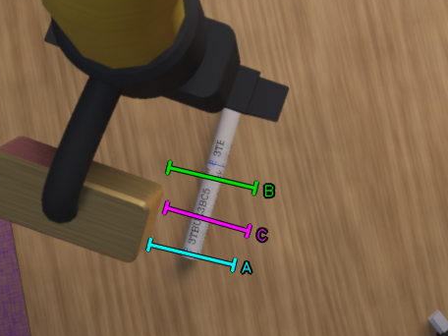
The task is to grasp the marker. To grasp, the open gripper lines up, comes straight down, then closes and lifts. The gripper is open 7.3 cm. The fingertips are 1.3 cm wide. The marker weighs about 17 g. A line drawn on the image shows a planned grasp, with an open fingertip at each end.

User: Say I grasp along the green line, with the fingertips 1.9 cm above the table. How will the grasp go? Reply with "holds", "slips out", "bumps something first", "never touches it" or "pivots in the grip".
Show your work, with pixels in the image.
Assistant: Open fingertips: (168, 167) and (255, 188)
Way in: clear.
Between the pads: nothing. They close 0.3 cm short of it.
Answer: never touches it
